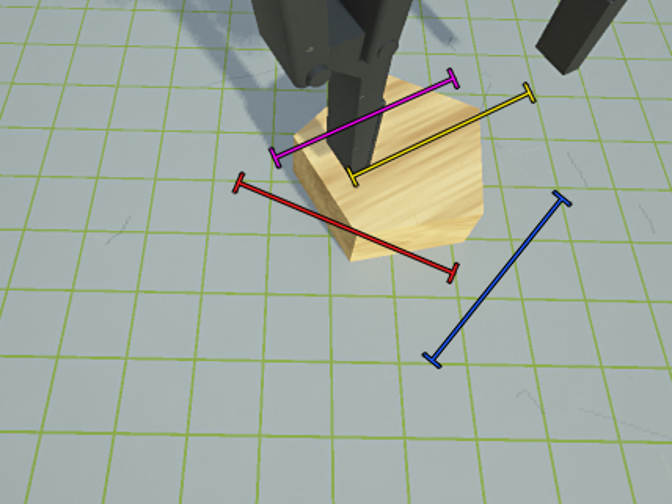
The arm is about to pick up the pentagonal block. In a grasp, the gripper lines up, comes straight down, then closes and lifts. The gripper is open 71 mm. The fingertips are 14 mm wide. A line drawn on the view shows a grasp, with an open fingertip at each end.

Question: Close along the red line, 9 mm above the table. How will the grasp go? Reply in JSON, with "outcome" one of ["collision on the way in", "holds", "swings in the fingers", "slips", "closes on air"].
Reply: {"outcome": "slips"}
